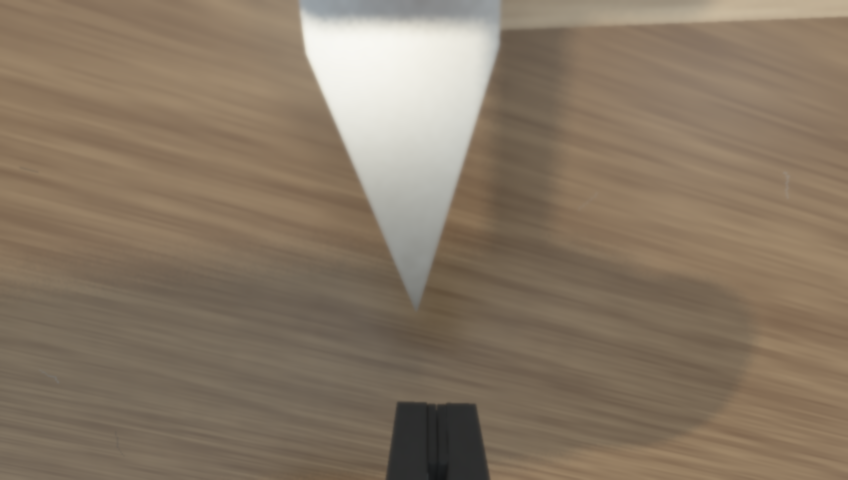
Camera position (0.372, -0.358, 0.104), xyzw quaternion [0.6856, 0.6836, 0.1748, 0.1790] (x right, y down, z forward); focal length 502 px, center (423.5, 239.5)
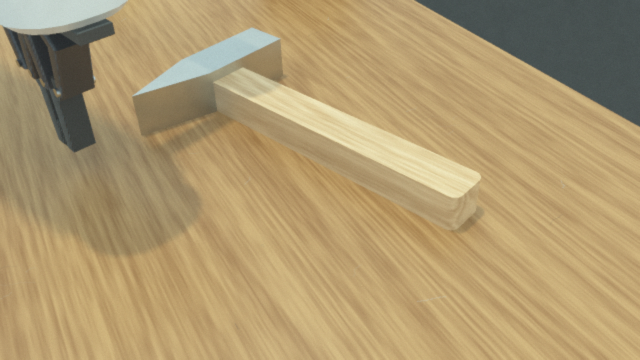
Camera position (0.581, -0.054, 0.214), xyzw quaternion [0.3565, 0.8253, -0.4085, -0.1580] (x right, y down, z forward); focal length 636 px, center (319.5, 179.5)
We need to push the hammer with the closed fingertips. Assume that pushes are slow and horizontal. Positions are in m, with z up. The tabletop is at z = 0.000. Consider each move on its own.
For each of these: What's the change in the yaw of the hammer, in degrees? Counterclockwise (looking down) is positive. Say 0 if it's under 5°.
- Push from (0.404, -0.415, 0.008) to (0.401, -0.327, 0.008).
43
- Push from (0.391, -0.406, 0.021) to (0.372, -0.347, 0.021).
18
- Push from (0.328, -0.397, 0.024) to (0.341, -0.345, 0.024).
-35
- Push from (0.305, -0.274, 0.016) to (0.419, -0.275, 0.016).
-42
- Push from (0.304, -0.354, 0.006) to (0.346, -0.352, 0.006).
0
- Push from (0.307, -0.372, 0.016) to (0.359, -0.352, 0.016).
0
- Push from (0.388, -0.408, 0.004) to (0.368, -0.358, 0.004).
0
